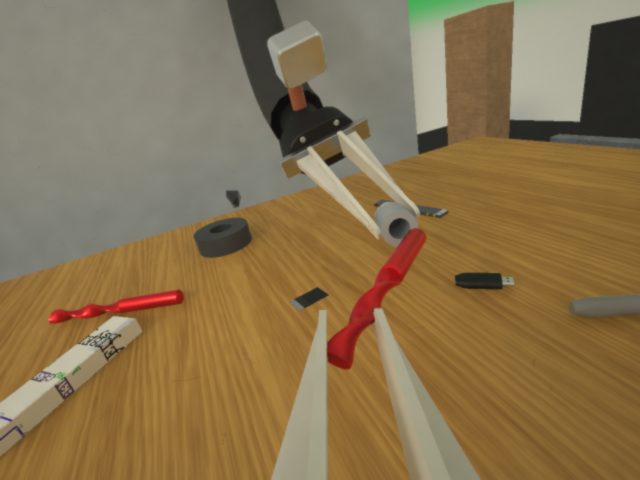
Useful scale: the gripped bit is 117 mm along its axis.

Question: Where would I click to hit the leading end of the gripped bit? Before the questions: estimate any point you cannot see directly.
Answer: (416, 236)
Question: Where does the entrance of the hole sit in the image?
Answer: (399, 228)
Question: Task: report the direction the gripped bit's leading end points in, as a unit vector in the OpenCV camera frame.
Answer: [0.47, -0.39, 0.79]
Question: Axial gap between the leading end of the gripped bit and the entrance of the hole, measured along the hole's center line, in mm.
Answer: 8.9 mm
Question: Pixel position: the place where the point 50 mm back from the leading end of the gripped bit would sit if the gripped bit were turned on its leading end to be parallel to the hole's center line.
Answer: (442, 262)
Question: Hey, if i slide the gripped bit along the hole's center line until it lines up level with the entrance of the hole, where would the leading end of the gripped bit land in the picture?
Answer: (413, 233)
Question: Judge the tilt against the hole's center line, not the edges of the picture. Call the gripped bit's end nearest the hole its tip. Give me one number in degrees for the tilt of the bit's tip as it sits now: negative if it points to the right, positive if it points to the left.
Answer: -27°
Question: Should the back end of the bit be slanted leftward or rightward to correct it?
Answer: It should be slanted rightward.
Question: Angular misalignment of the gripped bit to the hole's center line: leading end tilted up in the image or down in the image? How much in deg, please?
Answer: Up, 10 deg
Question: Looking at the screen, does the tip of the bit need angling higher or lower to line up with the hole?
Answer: Lower
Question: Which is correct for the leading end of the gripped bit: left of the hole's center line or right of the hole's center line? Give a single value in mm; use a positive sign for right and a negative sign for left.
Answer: 9.3
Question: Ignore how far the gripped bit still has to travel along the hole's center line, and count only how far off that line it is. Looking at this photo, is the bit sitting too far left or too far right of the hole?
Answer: It's sitting too far right.
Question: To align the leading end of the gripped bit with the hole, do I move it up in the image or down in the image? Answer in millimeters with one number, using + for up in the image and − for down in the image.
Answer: 2.9
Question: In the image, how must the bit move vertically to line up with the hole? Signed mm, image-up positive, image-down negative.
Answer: +2.9 mm
